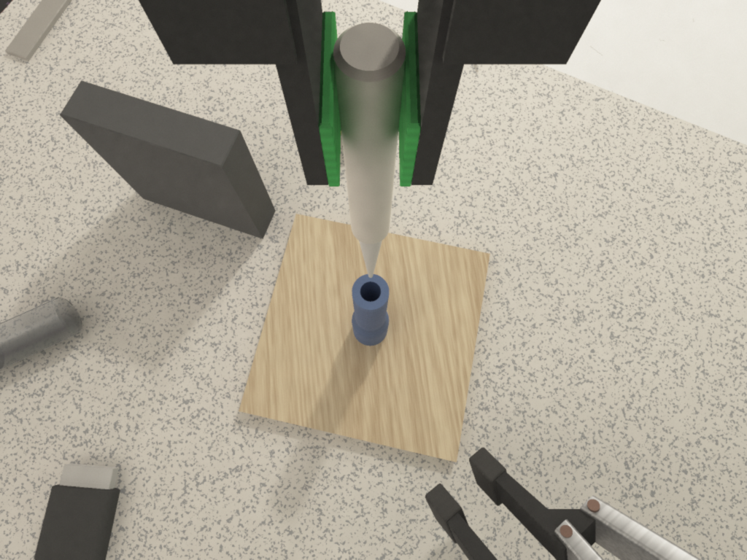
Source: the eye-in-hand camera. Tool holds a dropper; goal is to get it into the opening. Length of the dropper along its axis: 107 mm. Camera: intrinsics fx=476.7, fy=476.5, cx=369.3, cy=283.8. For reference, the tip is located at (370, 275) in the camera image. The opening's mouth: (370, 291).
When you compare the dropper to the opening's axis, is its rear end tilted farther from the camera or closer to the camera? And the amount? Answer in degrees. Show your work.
If it were straight, the dropper would be seen about 17° from end-on
It's seen about 17° from end-on
Its rear end leans 17 - 17 = 0°
Answer: 0°
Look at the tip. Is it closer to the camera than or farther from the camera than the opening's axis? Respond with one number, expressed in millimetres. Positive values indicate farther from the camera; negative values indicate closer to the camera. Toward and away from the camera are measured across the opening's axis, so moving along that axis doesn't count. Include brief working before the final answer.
Tip at (370, 275), opening at (370, 291)
Gap along the axis ≈ 27.9 mm
Pushed straight in, it lands at (370, 296)
Its miss has a component of 4.5 px closer to the camera
Scale that way ≈ 2.34 px/mm
Offset = 4.5 / 2.34 = 1.9 mm
Answer: -1.9
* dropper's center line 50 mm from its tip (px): (370, 216)
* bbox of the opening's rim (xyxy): [360, 281, 380, 301]
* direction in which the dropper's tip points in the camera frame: [0.00, 0.28, 0.96]
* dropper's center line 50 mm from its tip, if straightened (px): (371, 216)
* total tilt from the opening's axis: 0°
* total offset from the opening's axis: 1.9 mm
